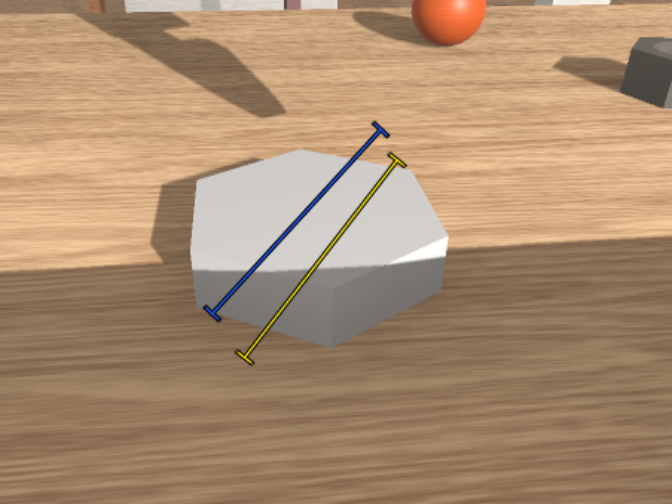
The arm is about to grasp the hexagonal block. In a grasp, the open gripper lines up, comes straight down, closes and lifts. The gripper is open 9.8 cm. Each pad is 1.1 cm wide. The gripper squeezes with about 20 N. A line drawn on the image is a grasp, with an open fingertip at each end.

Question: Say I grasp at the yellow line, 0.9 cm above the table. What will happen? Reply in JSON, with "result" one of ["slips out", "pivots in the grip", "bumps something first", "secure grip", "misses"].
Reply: {"result": "secure grip"}
